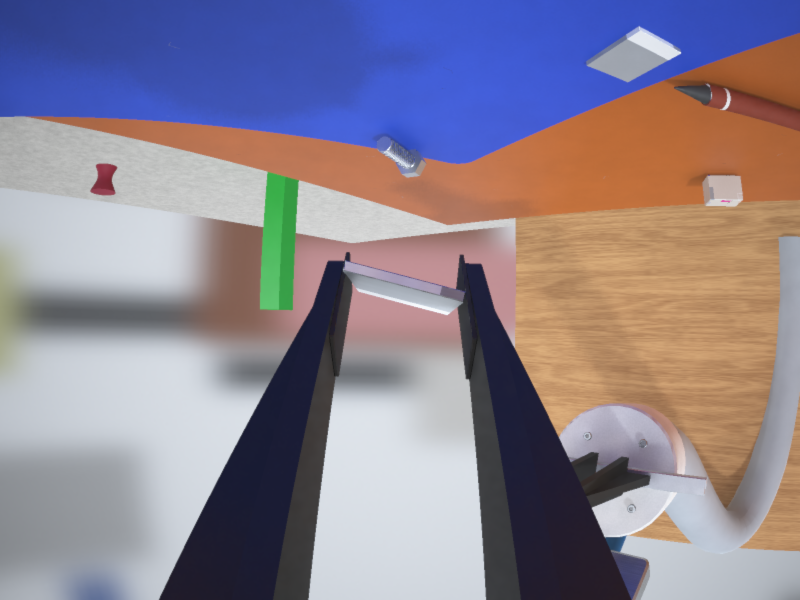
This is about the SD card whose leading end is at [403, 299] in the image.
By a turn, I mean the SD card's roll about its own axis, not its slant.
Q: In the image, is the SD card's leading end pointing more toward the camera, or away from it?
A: Away

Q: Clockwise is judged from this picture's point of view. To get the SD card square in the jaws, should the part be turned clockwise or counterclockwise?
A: Counterclockwise
